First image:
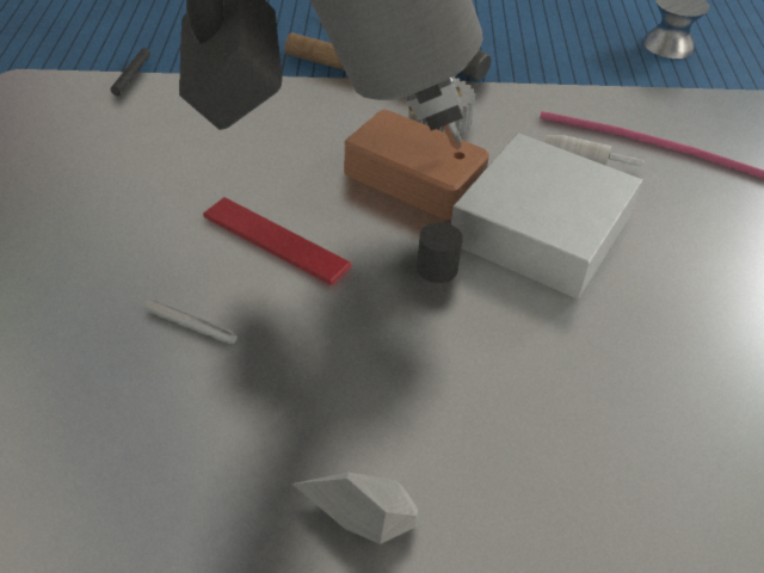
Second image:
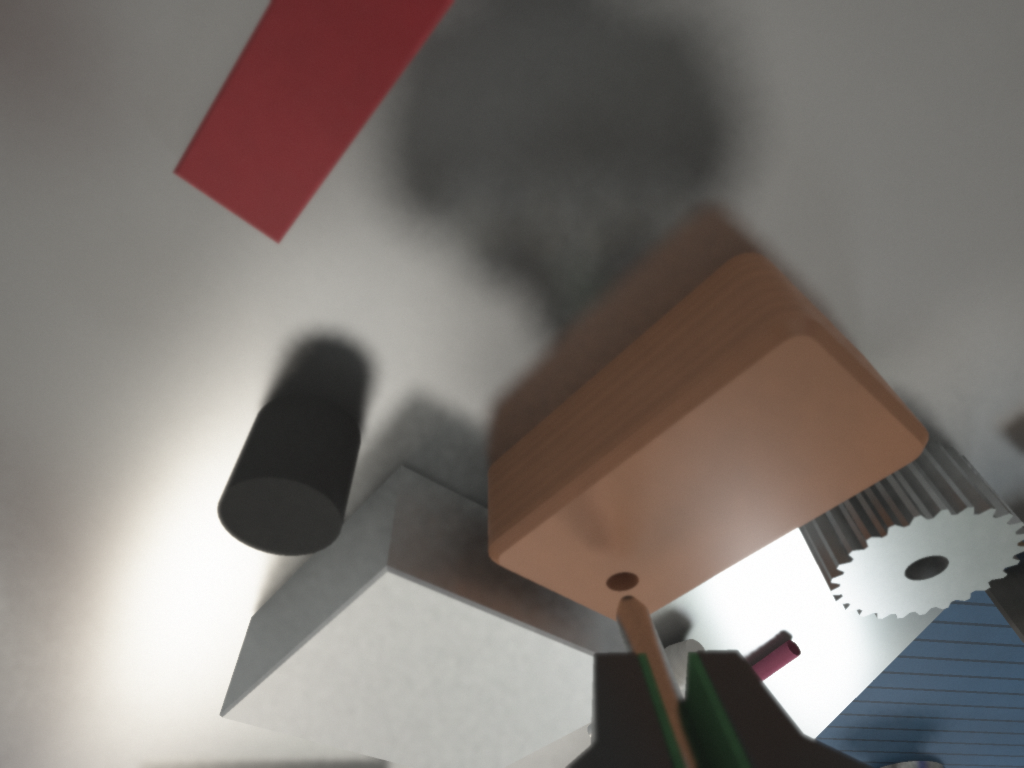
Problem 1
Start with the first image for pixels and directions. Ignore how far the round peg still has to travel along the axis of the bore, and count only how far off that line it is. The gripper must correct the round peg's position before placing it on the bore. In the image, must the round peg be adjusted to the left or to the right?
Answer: To the right

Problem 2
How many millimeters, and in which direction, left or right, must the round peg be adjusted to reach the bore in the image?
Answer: 1.1 mm, right

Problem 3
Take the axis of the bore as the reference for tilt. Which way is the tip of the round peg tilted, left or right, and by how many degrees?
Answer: Right, 23 degrees

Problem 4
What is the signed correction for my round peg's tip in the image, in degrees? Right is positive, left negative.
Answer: -23°

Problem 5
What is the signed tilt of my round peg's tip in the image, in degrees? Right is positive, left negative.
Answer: 23°

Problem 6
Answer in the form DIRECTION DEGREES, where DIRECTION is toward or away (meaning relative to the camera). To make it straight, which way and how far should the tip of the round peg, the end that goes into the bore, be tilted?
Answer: toward 8

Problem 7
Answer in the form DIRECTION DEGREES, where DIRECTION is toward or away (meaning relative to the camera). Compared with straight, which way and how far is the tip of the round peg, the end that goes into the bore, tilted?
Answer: away 8

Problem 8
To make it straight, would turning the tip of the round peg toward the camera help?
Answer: Yes
